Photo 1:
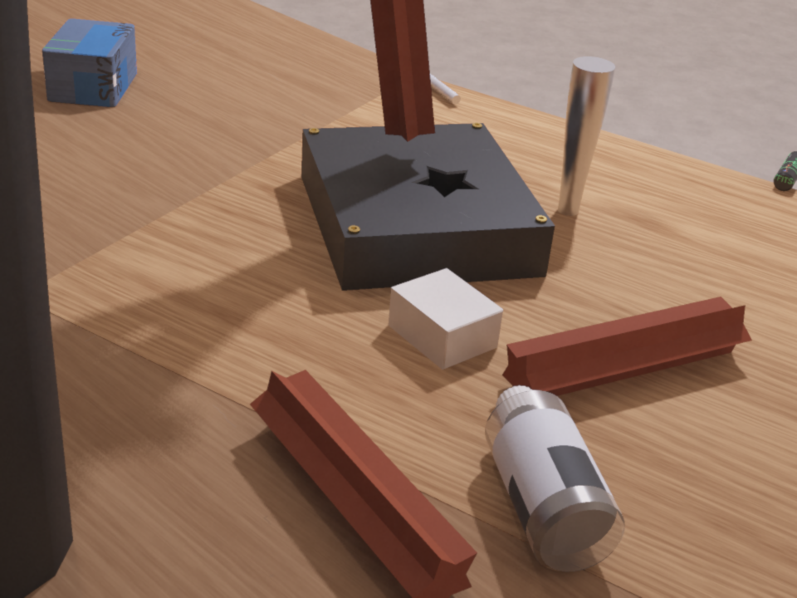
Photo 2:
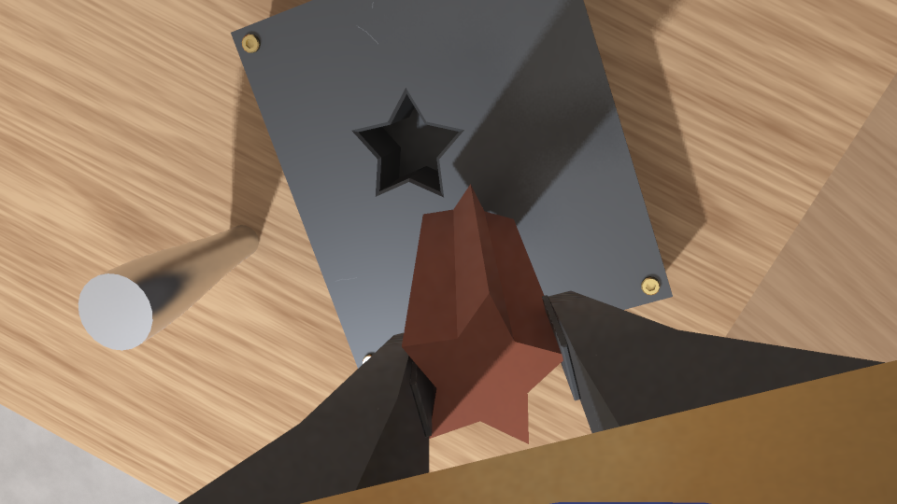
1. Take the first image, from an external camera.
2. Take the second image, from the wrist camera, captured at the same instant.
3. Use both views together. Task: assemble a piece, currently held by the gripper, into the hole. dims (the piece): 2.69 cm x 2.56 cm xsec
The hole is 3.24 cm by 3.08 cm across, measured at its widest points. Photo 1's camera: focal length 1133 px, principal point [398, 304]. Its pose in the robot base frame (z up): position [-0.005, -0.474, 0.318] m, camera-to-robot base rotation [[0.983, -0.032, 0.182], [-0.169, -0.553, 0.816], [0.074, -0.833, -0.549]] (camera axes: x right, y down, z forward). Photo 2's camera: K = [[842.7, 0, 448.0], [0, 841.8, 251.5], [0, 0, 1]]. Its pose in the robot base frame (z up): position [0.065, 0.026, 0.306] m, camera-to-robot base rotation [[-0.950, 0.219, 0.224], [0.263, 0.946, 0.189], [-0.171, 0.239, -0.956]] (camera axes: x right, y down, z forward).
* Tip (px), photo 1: [411, 130]
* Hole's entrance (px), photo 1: [445, 180]
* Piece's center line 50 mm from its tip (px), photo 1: [402, 40]
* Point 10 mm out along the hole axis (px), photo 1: [447, 163]
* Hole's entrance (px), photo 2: [407, 149]
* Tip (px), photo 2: [467, 231]
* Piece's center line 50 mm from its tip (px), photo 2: [472, 273]
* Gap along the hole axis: 16 mm
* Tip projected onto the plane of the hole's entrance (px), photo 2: [475, 220]
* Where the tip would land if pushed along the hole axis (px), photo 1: [409, 158]
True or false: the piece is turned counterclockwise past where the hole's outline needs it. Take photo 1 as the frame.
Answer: False
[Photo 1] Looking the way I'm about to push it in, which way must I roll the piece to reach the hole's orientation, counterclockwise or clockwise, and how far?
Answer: Counterclockwise, 4°.
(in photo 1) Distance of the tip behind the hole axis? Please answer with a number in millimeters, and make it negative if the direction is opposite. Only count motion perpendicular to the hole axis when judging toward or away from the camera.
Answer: 23
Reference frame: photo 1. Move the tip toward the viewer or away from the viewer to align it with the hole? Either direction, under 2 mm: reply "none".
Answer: Toward
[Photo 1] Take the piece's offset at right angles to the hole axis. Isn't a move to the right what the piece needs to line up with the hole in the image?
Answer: Yes
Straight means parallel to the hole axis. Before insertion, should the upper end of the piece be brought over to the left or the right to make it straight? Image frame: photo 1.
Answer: right
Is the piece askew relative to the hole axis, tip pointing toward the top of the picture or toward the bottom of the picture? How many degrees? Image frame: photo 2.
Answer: Down, 1 degree
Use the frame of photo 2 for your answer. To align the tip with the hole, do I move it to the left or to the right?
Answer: Left
